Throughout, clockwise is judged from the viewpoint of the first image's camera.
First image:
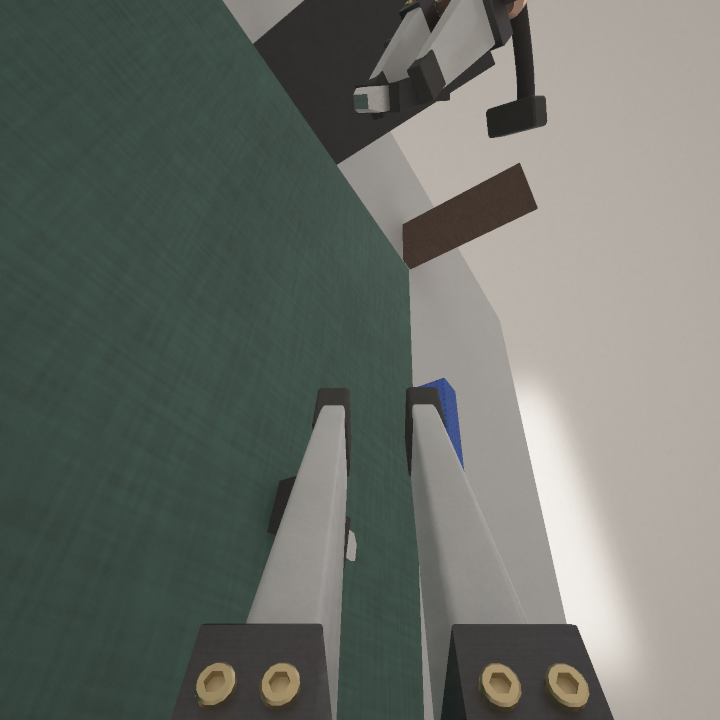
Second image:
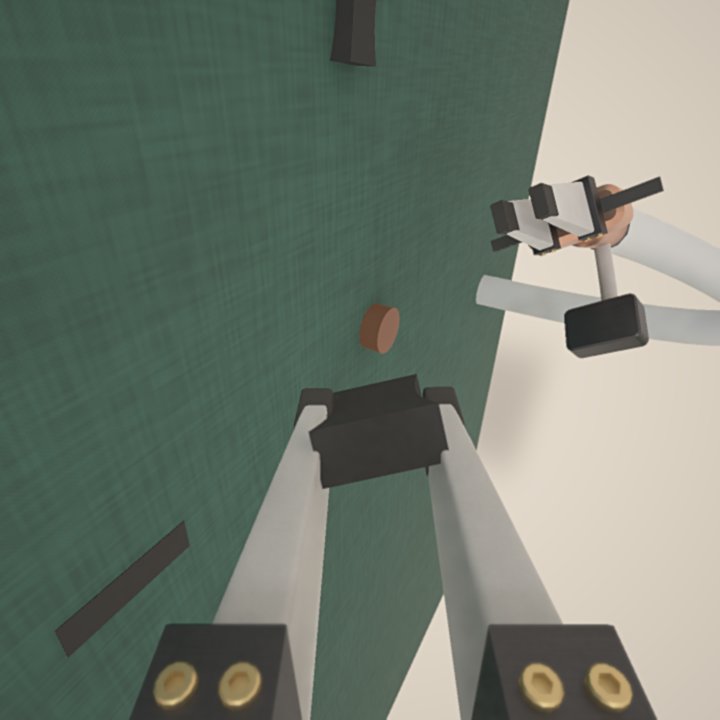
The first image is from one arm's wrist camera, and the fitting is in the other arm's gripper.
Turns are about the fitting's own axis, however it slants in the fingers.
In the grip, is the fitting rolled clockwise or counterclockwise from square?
clockwise

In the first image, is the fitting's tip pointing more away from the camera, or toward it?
toward
